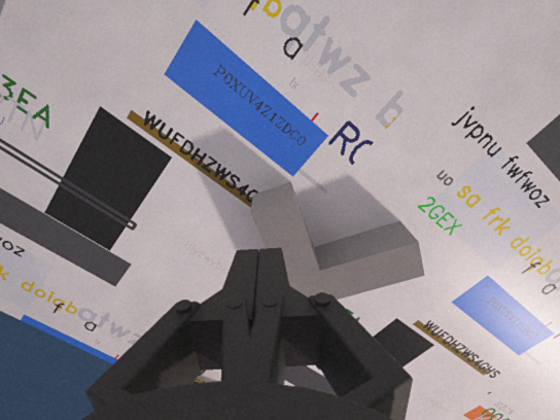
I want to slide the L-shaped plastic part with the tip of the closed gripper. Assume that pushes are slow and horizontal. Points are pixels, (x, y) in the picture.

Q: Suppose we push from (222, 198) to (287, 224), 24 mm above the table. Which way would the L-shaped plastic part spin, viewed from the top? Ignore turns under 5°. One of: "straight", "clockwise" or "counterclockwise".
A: clockwise

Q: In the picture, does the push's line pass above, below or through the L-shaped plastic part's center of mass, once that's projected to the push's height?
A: Above it

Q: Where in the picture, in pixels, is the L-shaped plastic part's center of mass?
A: (325, 253)
